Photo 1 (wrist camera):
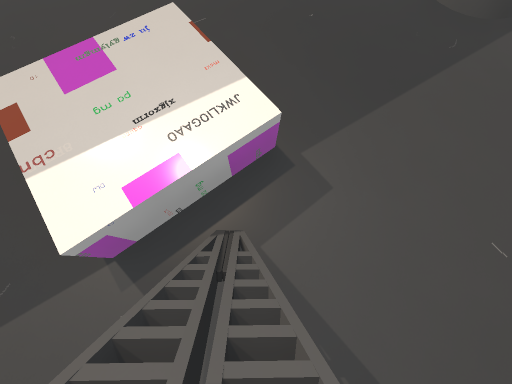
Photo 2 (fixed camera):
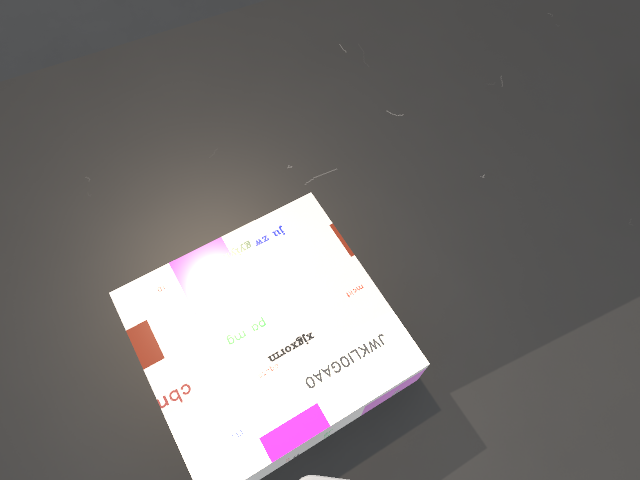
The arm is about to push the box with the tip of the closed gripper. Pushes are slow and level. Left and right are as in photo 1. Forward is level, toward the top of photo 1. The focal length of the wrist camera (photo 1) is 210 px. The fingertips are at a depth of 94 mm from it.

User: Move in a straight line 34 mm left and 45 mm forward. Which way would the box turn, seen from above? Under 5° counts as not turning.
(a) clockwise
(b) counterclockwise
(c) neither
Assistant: c
